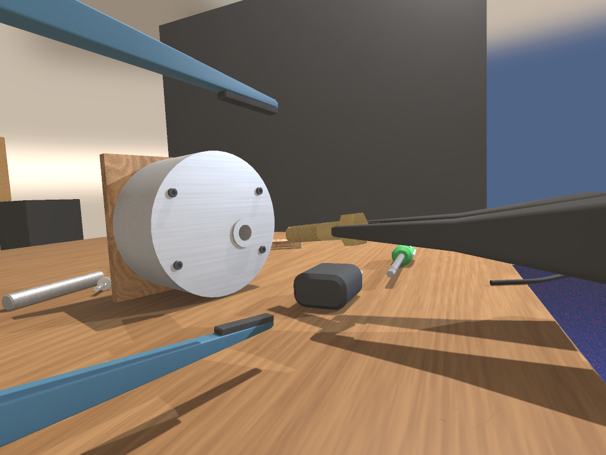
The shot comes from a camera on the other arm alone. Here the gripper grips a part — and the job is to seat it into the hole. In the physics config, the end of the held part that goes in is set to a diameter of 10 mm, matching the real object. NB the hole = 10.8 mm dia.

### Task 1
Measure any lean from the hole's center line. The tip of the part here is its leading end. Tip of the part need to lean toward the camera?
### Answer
Yes
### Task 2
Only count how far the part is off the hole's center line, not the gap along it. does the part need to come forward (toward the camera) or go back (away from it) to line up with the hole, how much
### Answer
forward, 1.6 mm
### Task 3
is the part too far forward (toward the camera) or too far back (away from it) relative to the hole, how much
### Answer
too far back, 1.6 mm
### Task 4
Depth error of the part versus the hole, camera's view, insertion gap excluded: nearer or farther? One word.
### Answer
farther
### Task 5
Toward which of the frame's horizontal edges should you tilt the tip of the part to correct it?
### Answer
Toward the top edge
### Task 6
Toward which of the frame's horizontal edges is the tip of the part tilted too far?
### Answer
Toward the bottom edge
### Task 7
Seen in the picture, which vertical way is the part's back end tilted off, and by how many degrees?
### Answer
Up, 5°
